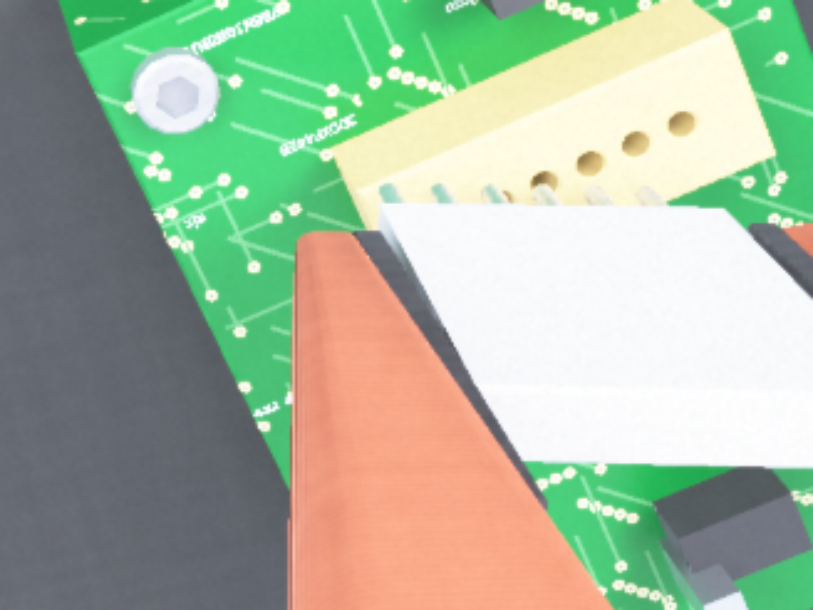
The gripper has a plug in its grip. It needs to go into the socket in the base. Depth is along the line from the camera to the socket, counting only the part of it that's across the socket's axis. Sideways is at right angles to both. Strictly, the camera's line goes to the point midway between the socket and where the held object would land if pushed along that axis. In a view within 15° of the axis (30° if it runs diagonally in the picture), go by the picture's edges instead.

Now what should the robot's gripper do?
Tilt the plug's back end 4° further from the camera, pivoting on its leading end. Turn it 25° anticlockwise, as seen from its back end. Shift the plug 4 mm to the right and 4 mm further from the camera. Then guide it straight in.
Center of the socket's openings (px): (568, 175)
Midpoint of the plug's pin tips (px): (516, 193)
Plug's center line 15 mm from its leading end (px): (594, 302)
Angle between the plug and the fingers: 4°
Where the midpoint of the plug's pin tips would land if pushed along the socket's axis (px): (495, 167)
